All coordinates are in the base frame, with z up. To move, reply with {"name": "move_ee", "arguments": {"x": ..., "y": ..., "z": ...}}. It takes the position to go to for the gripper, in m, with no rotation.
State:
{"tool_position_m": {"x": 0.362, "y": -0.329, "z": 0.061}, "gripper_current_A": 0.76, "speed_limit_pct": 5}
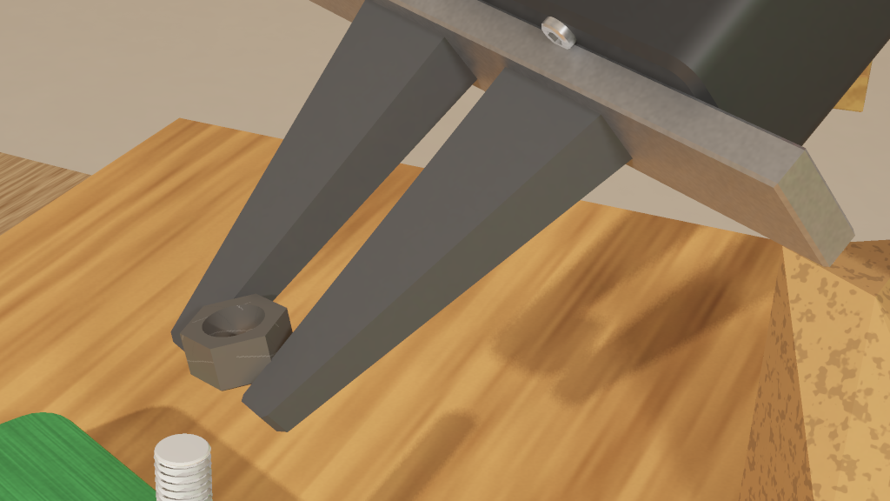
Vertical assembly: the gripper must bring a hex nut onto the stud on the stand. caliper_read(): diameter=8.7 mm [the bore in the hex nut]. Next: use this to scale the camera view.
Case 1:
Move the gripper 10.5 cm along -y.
{"name": "move_ee", "arguments": {"x": 0.362, "y": -0.434, "z": 0.061}}
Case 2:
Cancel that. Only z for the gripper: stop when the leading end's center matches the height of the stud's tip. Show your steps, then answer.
Now at {"x": 0.362, "y": -0.329, "z": 0.061}
Move by {"x": 0.000, "y": 0.000, "z": -0.013}
x: 0.362 + 0.000 = 0.362
y: -0.329 + 0.000 = -0.329
z: 0.061 - 0.013 = 0.048
=> {"name": "move_ee", "arguments": {"x": 0.362, "y": -0.329, "z": 0.048}}
